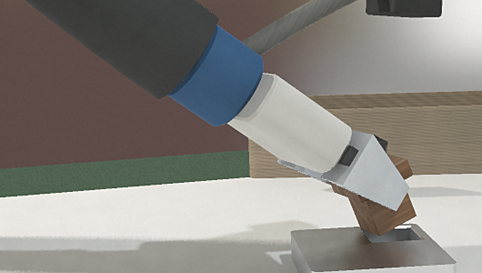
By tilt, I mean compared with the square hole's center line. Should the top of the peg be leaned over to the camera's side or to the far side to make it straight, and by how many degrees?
To the far side, 8 degrees.
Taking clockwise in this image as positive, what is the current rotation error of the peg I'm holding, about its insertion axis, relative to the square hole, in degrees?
-15°
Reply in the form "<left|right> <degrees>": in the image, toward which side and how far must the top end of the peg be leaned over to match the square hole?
right 19
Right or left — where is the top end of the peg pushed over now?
It is pushed over to the left.
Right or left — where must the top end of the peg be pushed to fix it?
It must be pushed to the right.
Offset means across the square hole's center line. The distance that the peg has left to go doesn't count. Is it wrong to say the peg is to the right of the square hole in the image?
Yes
